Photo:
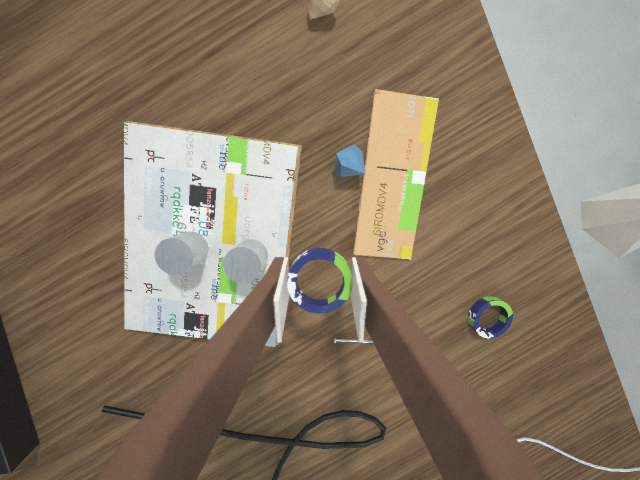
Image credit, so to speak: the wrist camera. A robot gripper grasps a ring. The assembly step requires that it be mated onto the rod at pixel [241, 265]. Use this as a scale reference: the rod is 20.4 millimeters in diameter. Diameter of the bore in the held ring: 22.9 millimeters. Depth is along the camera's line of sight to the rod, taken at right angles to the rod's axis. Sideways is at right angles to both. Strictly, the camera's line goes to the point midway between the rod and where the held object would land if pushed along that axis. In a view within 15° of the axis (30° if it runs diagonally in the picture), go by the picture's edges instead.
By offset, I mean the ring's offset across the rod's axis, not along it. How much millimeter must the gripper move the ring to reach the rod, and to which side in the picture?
38.9 mm to the left
